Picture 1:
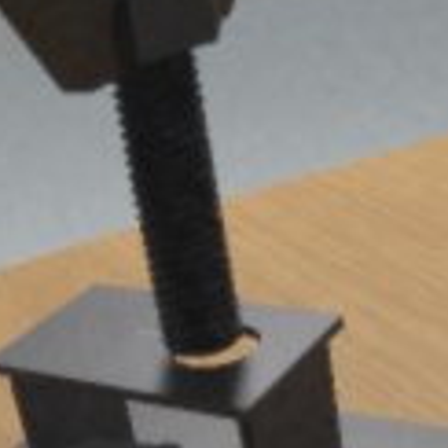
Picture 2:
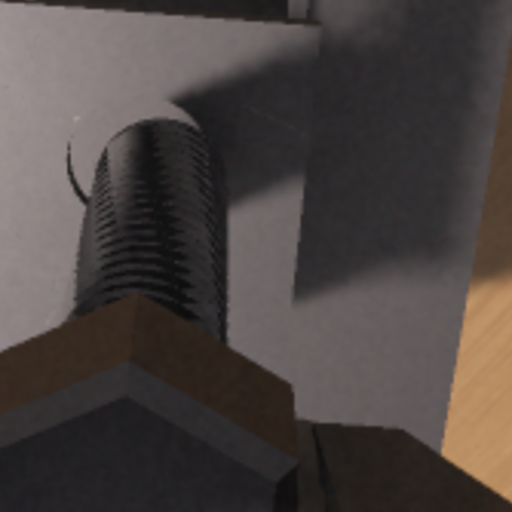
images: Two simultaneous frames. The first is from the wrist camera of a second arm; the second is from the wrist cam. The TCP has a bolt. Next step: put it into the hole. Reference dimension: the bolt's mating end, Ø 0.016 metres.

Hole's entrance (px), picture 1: (216, 343)
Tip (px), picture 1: (204, 339)
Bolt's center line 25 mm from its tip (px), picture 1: (180, 219)
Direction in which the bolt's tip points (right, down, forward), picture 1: [0.10, 0.88, 0.47]
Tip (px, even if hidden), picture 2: (161, 178)
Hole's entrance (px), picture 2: (139, 164)
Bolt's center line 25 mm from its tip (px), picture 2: (150, 270)
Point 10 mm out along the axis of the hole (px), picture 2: (130, 197)
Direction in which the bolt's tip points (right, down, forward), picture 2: [0.04, -0.42, 0.91]
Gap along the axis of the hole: 2.5 mm
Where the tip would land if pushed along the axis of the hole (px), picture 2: (163, 170)
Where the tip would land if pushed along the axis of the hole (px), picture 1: (206, 350)

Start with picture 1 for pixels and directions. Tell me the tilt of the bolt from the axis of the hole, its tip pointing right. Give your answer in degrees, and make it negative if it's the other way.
1

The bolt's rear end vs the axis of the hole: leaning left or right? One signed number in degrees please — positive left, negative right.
1

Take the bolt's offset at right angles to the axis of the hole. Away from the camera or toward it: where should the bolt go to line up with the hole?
Away from it

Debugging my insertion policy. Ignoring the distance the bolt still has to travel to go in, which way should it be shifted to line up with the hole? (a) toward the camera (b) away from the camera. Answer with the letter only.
b

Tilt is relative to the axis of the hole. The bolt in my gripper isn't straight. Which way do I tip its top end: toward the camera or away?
Away from the camera.

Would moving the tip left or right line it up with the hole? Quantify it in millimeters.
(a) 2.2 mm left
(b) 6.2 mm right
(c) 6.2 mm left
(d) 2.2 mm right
d

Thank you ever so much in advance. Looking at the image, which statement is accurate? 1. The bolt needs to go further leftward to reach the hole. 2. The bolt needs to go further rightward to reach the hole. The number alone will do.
2

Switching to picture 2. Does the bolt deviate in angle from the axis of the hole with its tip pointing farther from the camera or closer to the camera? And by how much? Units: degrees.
1° farther
